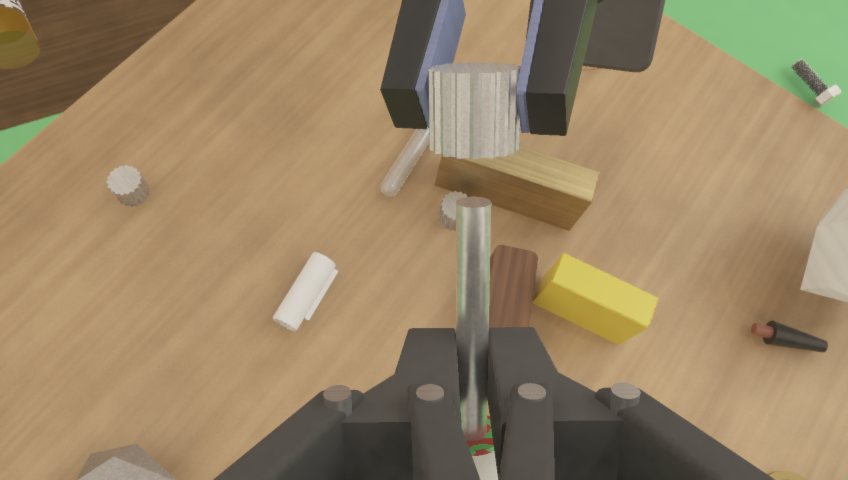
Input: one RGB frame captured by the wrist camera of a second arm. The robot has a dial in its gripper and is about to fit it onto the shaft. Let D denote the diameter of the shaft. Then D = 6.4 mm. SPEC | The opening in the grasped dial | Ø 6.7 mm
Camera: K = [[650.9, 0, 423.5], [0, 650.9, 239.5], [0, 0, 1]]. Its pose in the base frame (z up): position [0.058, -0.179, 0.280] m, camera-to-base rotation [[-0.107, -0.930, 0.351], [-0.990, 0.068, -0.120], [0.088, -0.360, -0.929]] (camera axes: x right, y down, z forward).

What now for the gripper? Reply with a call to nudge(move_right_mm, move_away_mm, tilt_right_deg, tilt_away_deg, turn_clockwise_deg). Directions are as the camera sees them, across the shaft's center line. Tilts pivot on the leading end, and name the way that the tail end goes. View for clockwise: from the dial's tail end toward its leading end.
nudge(0.0, 0.1, 0, 0, 0)

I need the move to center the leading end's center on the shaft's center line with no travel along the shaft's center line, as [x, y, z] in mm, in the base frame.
[0.1, 0.0, -0.1]

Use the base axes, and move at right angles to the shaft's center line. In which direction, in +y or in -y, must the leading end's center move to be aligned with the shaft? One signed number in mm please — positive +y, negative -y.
0

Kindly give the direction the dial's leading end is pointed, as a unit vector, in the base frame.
[-0.74, 0.00, -0.68]

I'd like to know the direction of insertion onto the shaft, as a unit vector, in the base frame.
[-0.74, 0.00, -0.68]
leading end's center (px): [474, 147]
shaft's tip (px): [473, 202]
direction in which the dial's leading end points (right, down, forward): [0.02, 0.93, 0.37]
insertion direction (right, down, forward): [0.02, 0.93, 0.37]

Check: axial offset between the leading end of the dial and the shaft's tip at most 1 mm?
no
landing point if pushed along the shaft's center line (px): [473, 202]
